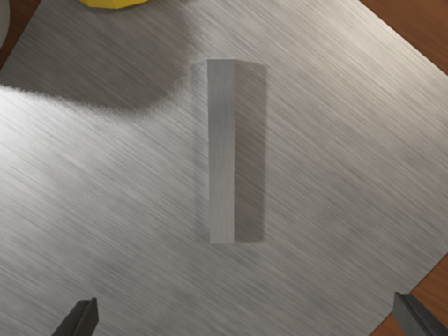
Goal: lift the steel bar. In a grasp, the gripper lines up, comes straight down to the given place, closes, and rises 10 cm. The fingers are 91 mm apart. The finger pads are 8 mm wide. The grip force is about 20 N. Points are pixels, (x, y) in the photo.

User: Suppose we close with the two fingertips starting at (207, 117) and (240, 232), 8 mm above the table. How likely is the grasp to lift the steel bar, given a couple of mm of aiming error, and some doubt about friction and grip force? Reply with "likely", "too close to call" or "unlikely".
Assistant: unlikely
